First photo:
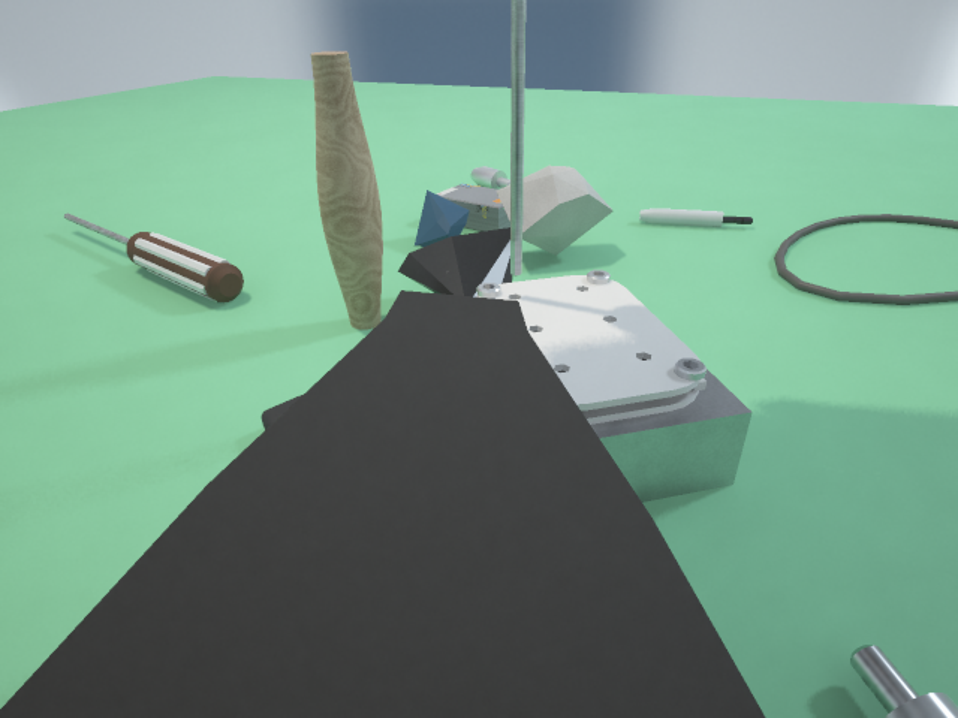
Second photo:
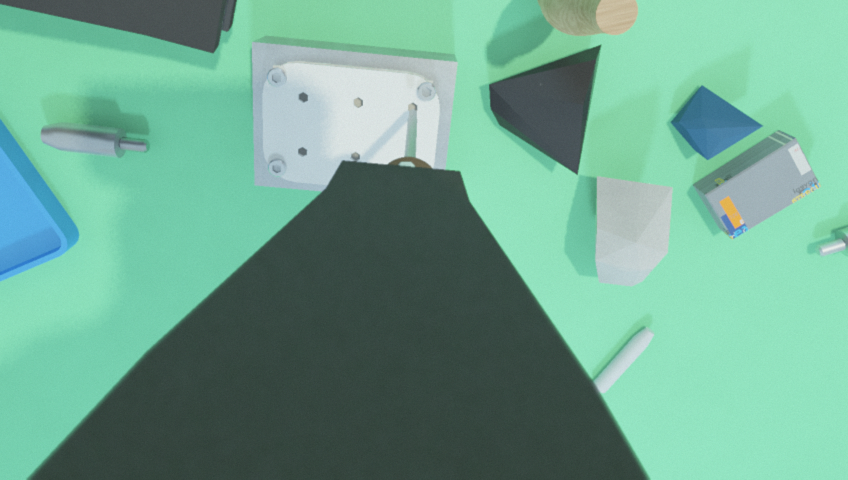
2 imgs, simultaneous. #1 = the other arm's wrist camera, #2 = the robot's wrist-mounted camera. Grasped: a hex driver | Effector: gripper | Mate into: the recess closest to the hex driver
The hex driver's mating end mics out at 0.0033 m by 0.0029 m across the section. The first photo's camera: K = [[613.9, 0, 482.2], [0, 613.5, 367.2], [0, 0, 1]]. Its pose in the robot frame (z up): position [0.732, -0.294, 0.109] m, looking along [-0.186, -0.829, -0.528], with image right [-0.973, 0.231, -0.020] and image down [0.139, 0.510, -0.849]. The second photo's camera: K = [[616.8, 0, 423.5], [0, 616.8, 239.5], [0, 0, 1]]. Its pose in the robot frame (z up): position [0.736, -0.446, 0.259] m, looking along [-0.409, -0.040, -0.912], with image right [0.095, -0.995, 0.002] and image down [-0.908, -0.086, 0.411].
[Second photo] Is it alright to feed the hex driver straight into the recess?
Yes. It's lined up and straight, so slide it straight in.
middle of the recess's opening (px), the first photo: (514, 296)
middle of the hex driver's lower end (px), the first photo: (516, 273)
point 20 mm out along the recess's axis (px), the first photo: (515, 229)
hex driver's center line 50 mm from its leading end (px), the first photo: (517, 77)
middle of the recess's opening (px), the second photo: (412, 107)
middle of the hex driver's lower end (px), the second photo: (412, 113)
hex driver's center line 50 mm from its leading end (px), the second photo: (410, 153)
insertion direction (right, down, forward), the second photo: [0.00, -0.41, 0.91]
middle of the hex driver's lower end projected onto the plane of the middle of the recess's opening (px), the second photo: (413, 109)
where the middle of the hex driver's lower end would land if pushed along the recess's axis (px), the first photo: (515, 296)

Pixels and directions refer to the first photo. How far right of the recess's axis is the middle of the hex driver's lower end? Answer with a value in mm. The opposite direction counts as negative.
0.4

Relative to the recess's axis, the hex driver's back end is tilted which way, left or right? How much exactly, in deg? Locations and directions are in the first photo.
0°
